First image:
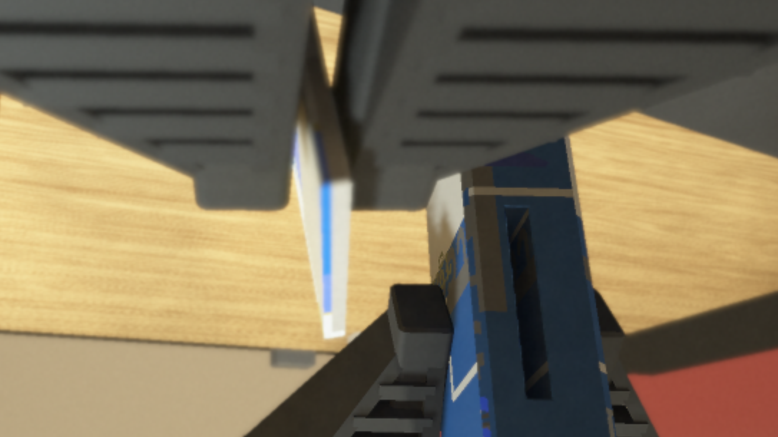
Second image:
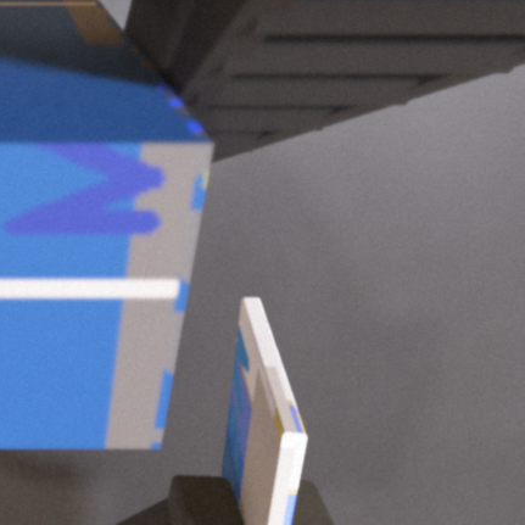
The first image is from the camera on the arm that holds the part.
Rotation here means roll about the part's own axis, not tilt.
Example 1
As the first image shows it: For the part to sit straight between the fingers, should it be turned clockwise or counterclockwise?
clockwise
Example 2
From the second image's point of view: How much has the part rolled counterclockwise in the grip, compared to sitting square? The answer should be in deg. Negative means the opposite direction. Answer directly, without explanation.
-7.8
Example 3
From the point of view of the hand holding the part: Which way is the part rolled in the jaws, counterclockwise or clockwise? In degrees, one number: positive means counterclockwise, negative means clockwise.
7.8
